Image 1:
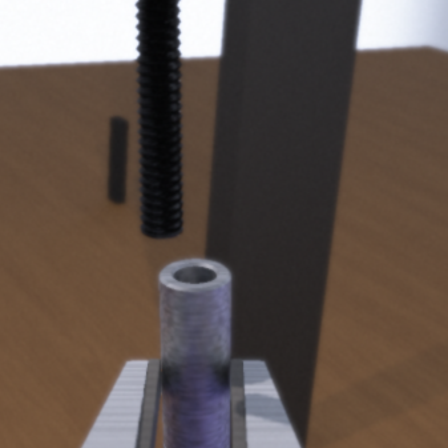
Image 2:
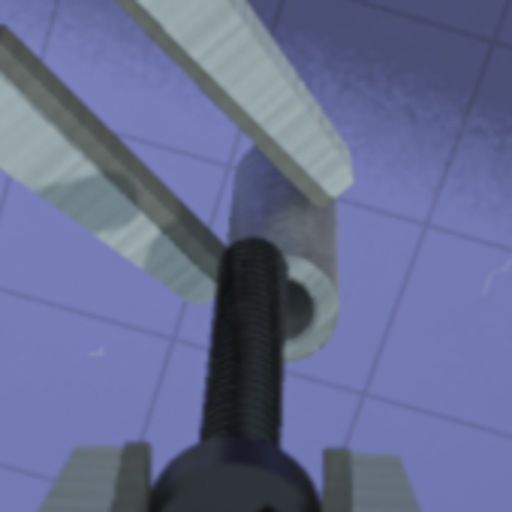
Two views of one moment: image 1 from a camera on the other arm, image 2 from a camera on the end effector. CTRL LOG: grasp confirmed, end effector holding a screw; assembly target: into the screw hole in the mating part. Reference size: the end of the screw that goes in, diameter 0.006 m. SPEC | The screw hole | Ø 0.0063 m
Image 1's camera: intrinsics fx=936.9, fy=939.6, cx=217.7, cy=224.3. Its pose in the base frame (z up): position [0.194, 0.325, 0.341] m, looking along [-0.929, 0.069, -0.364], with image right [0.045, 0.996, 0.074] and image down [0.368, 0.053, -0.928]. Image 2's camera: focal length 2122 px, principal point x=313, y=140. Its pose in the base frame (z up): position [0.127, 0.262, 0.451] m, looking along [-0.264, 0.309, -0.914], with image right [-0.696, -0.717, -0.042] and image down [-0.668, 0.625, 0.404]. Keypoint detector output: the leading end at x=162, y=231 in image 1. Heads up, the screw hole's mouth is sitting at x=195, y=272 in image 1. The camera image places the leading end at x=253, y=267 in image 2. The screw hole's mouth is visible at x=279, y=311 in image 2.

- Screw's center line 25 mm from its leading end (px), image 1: x=158, y=44
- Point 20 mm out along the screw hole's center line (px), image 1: x=193, y=140
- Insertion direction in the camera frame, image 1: [0.00, 0.92, 0.39]
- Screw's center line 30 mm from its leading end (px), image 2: x=240, y=441
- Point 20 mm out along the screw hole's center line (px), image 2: x=274, y=416
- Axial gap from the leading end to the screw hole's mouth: 0.98 cm
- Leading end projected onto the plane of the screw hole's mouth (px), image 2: x=256, y=222
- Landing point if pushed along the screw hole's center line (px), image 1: x=163, y=297
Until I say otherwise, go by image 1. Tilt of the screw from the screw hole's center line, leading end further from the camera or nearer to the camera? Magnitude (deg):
0°
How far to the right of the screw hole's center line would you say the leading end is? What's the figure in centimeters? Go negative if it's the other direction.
-0.45
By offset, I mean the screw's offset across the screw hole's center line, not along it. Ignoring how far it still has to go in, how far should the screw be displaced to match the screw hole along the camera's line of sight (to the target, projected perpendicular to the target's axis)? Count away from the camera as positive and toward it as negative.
+7.5 mm
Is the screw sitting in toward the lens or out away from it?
in
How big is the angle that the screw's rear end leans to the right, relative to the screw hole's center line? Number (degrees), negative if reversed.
0
